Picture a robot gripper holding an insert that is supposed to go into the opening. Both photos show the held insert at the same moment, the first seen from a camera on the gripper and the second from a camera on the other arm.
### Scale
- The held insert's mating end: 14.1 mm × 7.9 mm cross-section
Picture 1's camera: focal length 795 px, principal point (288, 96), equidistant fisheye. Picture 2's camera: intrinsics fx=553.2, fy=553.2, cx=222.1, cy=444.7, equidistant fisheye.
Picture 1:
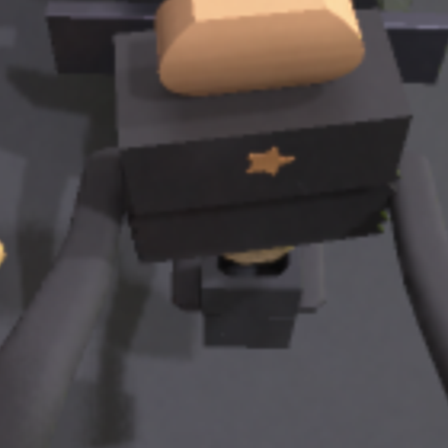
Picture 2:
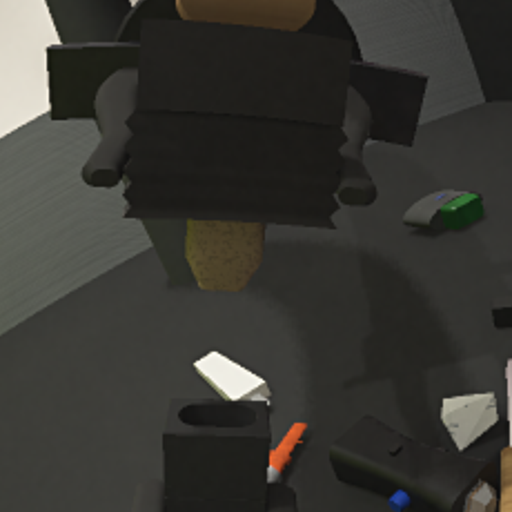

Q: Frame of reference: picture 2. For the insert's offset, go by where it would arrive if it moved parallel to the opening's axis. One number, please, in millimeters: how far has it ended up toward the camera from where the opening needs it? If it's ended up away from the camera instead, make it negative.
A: -9.4 mm
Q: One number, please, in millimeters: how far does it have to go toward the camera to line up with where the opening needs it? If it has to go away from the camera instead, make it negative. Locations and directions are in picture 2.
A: +9.4 mm
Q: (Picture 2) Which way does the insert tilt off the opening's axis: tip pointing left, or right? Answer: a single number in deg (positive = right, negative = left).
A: -2
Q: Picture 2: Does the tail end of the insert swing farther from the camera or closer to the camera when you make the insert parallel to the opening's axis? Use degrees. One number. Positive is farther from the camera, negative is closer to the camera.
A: -1
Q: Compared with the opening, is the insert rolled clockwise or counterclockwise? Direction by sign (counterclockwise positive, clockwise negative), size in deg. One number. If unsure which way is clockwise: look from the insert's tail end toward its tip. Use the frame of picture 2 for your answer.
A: 8
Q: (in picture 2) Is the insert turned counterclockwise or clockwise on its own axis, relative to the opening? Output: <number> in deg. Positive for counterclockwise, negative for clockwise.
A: 8
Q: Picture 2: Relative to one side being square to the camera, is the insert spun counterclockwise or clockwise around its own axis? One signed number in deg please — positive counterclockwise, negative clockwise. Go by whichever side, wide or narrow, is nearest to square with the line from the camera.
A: 9
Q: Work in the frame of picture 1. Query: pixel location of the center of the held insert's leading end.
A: (256, 249)
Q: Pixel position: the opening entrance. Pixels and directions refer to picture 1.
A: (252, 257)
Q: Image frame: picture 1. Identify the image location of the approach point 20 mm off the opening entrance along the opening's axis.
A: (256, 207)
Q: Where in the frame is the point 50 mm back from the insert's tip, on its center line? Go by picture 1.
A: (257, 57)
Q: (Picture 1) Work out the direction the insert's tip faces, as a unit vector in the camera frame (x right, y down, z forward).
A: [-0.04, 0.60, 0.80]
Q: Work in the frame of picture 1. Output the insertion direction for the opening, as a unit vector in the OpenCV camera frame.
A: [-0.08, 0.61, 0.79]
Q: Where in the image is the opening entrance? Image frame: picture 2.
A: (217, 415)
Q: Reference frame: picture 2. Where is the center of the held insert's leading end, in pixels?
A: (221, 287)
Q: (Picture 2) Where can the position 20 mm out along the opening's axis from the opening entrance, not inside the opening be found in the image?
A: (220, 315)
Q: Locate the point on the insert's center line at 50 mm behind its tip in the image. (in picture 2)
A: (242, 18)
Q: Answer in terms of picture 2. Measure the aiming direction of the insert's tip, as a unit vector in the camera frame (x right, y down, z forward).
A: [-0.07, 0.84, 0.54]
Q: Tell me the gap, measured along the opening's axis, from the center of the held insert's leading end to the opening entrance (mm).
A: 22.2 mm
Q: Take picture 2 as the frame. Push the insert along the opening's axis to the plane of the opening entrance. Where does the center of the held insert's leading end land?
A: (218, 391)
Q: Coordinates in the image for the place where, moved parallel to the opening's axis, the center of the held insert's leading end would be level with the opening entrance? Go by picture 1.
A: (251, 301)
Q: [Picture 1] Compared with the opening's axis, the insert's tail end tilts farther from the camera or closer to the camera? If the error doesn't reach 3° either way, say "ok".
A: ok
